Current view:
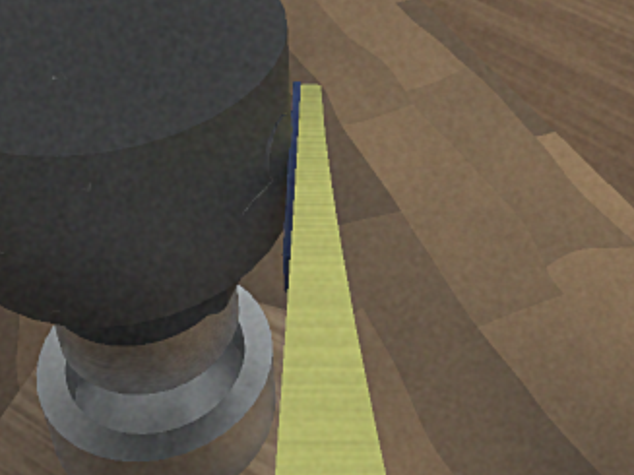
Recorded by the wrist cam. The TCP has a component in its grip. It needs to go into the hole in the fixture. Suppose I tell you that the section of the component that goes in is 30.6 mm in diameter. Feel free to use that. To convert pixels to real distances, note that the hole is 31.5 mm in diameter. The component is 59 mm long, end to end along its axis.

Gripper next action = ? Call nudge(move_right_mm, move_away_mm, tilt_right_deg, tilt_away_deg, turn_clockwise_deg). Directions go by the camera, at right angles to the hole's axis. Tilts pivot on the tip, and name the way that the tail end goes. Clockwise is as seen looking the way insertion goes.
nudge(-0.1, -0.2, 0, 0, 0)
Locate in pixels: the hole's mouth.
(155, 353)
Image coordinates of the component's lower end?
(150, 321)
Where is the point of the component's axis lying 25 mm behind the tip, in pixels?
(131, 216)
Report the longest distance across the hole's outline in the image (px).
183
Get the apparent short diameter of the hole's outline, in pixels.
144
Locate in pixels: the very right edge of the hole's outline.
(242, 331)
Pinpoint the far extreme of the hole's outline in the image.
(143, 287)
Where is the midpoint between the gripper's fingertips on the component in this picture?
(117, 99)
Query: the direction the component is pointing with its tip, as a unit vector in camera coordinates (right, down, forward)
[0.02, 0.82, 0.57]
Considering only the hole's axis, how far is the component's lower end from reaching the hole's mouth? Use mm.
8.3 mm
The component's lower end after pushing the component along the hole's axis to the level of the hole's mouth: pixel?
(156, 352)
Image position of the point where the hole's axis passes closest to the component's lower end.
(150, 322)
